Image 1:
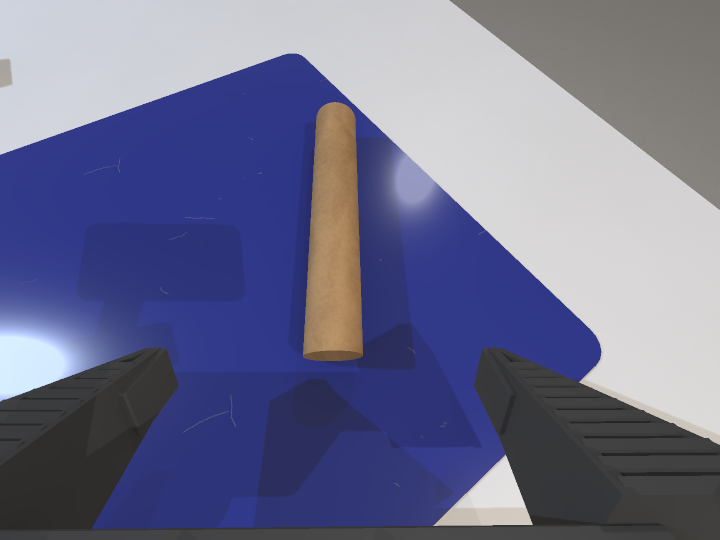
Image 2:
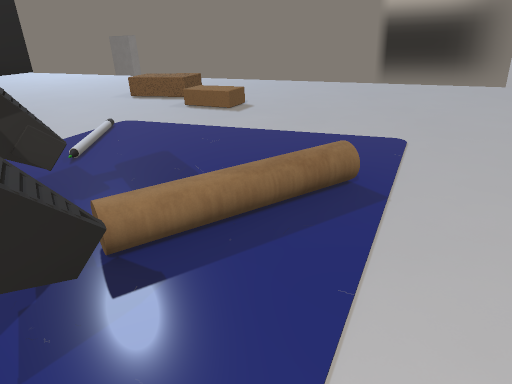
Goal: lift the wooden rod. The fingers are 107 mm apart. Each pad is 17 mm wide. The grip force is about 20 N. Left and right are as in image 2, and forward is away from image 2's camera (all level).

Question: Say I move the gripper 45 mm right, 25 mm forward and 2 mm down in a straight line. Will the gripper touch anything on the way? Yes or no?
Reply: No
